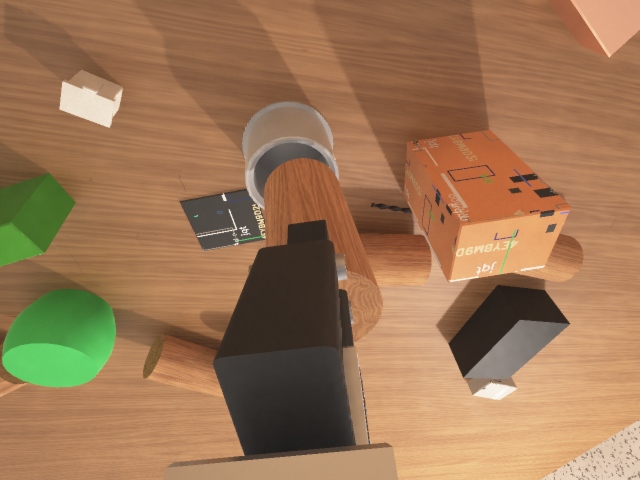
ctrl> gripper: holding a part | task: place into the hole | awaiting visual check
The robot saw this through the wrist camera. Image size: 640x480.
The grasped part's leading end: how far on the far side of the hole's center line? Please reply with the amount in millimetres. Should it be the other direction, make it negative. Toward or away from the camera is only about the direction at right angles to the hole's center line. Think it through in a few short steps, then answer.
Leading end at (302, 193), hole at (292, 180)
Gap along the axis ≈ 10.9 mm
Pushed straight in, it lands at (300, 178)
Its miss has a component of 0.6 px toward the camera
Scale that way ≈ 2.05 px/mm
Offset = 0.6 / 2.05 = 0.3 mm
So: -0.3

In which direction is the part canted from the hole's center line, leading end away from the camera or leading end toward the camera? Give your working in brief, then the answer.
If it were straight, the part would be seen about 35° from end-on
It's seen about 29° from end-on
Its tail end leans 35 - 29 = 6° toward the camera, so its leading end points away from the camera
So: Away
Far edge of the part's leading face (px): (306, 224)
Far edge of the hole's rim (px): (297, 211)
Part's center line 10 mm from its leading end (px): (304, 206)
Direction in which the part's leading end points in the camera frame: [-0.13, -0.59, 0.80]
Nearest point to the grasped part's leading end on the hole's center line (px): (294, 195)
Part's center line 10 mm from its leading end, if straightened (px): (304, 208)
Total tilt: 5°
